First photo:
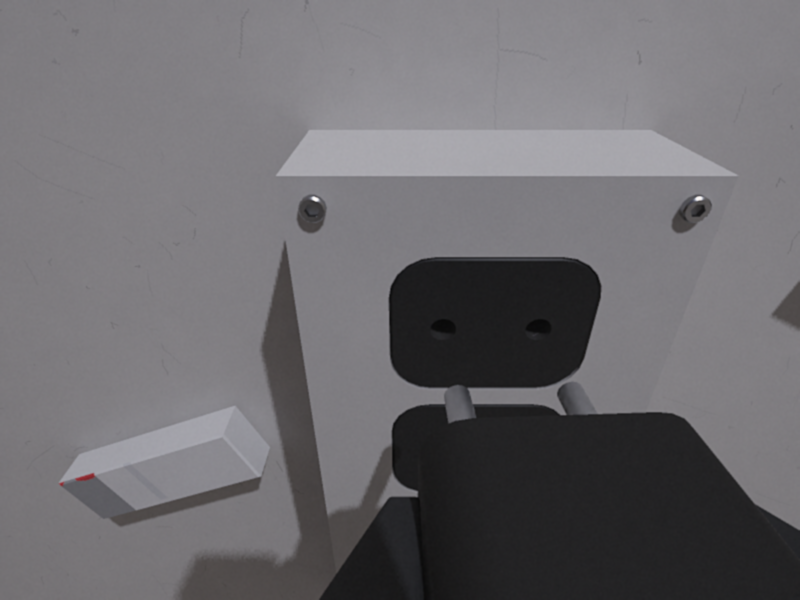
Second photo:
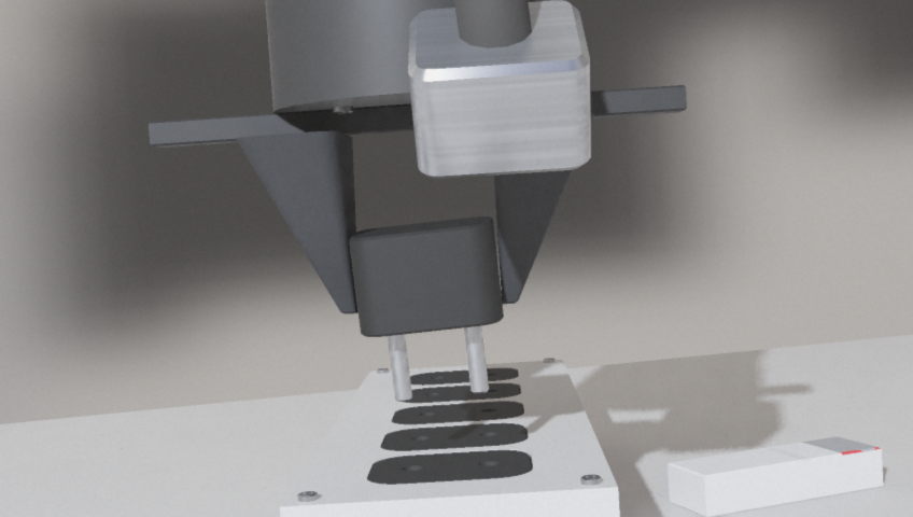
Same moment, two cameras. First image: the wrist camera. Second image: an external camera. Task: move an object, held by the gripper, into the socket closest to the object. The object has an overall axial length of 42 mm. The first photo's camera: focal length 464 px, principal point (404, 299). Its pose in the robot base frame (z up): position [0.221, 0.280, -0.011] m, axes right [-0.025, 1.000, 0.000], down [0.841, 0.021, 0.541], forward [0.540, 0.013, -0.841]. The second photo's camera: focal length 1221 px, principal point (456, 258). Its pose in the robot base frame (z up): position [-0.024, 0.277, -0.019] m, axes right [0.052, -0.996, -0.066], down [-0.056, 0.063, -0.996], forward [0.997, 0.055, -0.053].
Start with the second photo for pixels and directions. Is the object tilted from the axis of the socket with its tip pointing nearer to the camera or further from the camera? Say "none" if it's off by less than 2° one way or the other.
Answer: further
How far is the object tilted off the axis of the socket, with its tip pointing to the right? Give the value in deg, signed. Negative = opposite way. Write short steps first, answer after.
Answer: Tip at (442, 396)
30 mm back along its center line: (427, 276)
If it were straight, that would be at (433, 275)
The difference has a component of 6.0 px to the left
At about 4.08 px/mm, that's 6.0 / 4.08 = 1.5 mm
Its rear end leans asin(1.5 / 30) = 3° that way, so its tip points to the right
=> 3
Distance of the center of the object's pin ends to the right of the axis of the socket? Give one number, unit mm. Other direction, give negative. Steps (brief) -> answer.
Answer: Tip at (442, 396), socket at (450, 465)
Gap along the axis ≈ 17.6 mm
Pushed straight in, it lands at (446, 466)
Its miss has a component of 4.0 px to the left
Scale that way ≈ 4.03 px/mm
Offset = 4.0 / 4.03 = 1.0 mm
=> -1.0
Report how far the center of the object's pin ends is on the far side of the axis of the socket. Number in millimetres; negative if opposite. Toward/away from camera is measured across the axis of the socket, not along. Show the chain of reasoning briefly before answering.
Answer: The second photo: tip at (442, 396), socket at (450, 465)
The first photo: tip at (513, 391), socket at (490, 329)
Let g be the gap along the axis, d the offset away from the second photo's camera, and s the offset to the right in the second photo
s ≈ -1.0 mm
In the second photo it looks 17.2 mm out along the axis: 0.98 g + 0.22 d = 17.2
In the first photo it looks 10.9 mm out along the axis: 0.61 g + 0.77 d - 0.2 s = 10.9
Solving: g = 17.6 mm, d = 0.0 mm
=> 0.0
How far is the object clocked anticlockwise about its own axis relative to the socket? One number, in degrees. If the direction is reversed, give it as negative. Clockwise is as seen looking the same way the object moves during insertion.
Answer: 0
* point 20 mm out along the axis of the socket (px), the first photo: (509, 402)
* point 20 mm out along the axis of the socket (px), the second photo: (445, 386)
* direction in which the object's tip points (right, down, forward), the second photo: [0.11, 0.99, 0.11]
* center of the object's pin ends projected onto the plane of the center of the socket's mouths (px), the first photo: (495, 329)
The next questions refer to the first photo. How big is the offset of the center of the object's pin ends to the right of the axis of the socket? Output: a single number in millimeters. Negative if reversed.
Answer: 1.0
